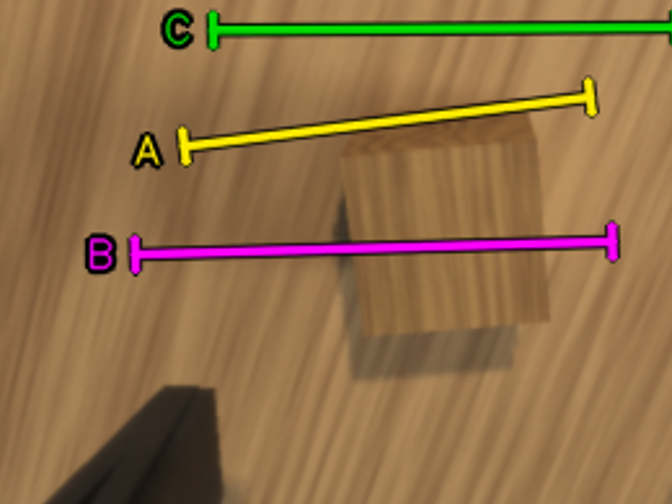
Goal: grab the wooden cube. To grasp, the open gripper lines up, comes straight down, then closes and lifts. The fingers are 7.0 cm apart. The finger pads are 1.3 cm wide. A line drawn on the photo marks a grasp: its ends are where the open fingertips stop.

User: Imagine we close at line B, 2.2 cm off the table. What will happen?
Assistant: It's held firmly, and lifts cleanly.
